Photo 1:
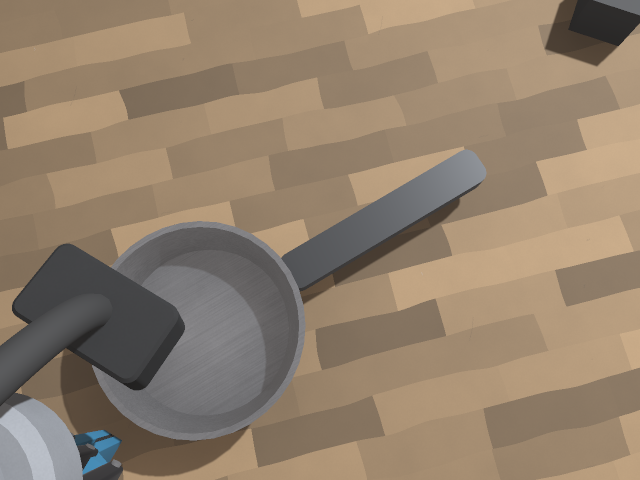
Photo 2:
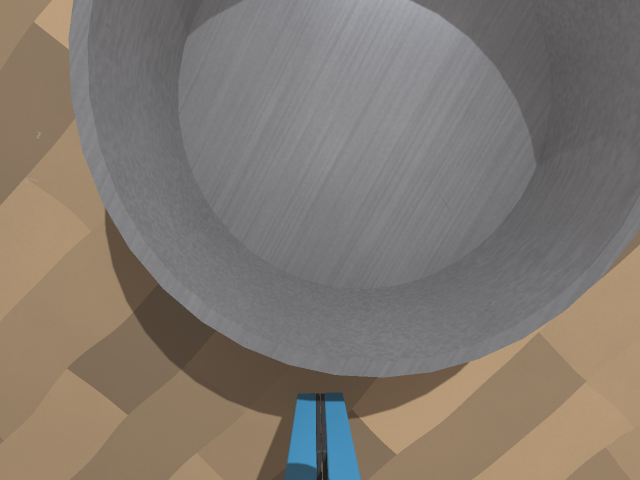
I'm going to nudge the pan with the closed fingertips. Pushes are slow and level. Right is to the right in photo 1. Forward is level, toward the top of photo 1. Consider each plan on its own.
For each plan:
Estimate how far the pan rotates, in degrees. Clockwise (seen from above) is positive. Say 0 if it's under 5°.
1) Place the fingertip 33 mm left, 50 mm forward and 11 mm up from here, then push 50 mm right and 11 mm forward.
0
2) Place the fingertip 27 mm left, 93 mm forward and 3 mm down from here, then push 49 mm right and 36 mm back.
-18
